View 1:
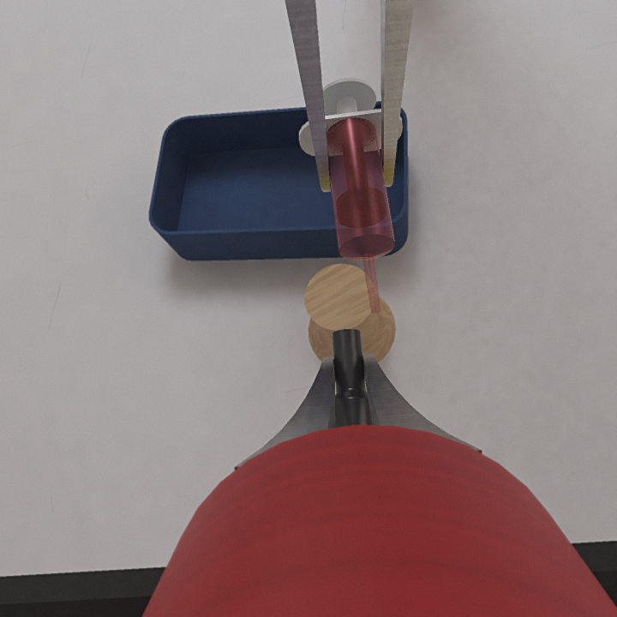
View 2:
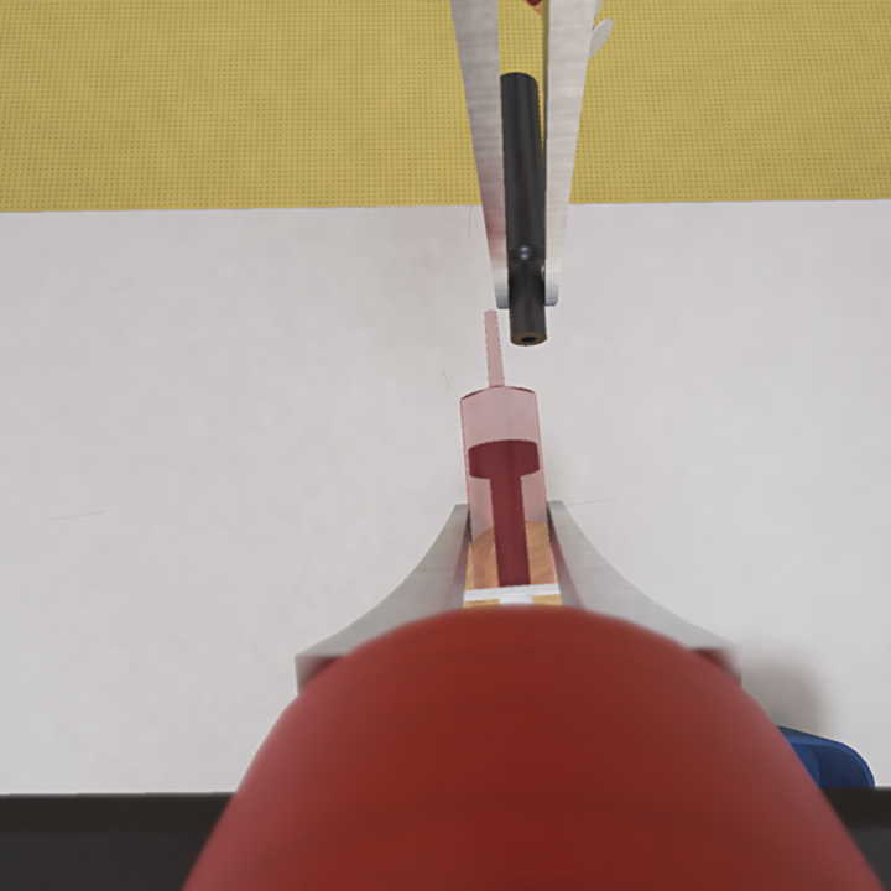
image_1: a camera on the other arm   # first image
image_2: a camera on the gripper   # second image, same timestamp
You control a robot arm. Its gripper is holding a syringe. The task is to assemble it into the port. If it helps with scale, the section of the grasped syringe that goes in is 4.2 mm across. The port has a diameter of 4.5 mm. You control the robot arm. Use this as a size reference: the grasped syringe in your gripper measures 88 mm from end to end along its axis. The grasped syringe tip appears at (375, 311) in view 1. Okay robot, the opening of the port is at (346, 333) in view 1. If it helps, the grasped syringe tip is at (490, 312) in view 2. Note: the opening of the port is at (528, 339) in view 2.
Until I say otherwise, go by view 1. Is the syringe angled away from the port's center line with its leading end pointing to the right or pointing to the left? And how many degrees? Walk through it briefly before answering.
Leading end at (375, 311)
50 mm back along its center line: (357, 183)
If it were straight, that would be at (362, 182)
The difference has a component of 4.9 px to the left
At about 2.76 px/mm, that's 4.9 / 2.76 = 1.8 mm
Its back end leans asin(1.8 / 50) = 2° that way, so its leading end points to the right
Final answer: 2 degrees right
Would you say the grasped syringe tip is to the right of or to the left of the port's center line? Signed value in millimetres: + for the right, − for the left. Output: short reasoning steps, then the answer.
Leading end at (375, 311), port at (346, 333)
Gap along the axis ≈ 0.2 mm
Pushed straight in, it lands at (375, 312)
Its miss has a component of 31.5 px to the right
Scale that way ≈ 2.86 px/mm
Offset = 31.5 / 2.86 = 11.0 mm
Final answer: 11.0
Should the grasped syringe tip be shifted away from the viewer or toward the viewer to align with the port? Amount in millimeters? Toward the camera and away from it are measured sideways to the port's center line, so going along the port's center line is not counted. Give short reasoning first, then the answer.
View 1: leading end at (375, 311), port at (346, 333)
View 2: leading end at (490, 312), port at (528, 339)
Let g be the gap along the axis, d the offset away from view 1's camera, and s the offset to the right in view 1
s ≈ 11.0 mm
In view 1 it looks 6.4 mm out along the axis: 0.95 g - 0.3 d + 0.01 s = 6.4
In view 2 it looks -7.6 mm out along the axis: 0.93 g + 0.37 d - 0.03 s = -7.6
Solving: g = 0.2 mm, d = -20.2 mm
Final answer: 20.2 mm away
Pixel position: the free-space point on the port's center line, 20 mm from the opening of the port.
(342, 283)
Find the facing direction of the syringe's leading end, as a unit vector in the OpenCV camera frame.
[0.09, 0.94, -0.34]
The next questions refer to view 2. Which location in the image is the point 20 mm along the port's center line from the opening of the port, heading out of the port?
(533, 406)
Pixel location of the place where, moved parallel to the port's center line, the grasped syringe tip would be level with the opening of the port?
(490, 312)
